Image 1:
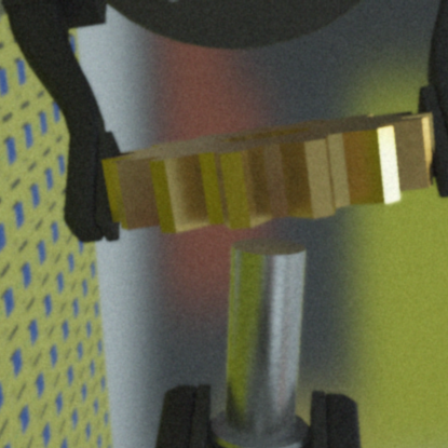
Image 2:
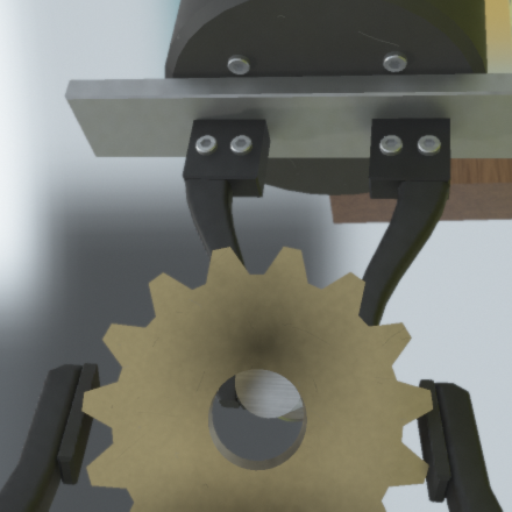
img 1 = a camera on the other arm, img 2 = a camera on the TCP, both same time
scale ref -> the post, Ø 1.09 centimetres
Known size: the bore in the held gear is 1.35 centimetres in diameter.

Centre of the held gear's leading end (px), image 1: (273, 195)
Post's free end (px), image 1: (268, 246)
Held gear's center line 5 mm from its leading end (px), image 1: (268, 162)
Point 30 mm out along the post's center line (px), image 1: (279, 32)
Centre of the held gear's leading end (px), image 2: (257, 413)
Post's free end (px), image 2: (269, 382)
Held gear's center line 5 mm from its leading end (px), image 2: (257, 416)
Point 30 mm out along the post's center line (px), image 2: (226, 389)
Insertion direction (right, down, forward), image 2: [0.18, 0.15, 0.97]
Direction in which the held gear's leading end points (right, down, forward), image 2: [0.00, 0.14, 0.99]
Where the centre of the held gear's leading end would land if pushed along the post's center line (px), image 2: (265, 410)
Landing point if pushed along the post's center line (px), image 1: (270, 240)
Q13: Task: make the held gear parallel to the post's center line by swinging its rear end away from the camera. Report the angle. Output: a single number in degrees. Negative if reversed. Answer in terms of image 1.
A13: -1
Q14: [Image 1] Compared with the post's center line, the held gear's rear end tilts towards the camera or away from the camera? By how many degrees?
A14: 1° away
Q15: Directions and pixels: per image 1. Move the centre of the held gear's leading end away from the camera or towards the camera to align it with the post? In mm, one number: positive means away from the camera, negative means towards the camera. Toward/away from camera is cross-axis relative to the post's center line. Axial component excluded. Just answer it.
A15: -4.4
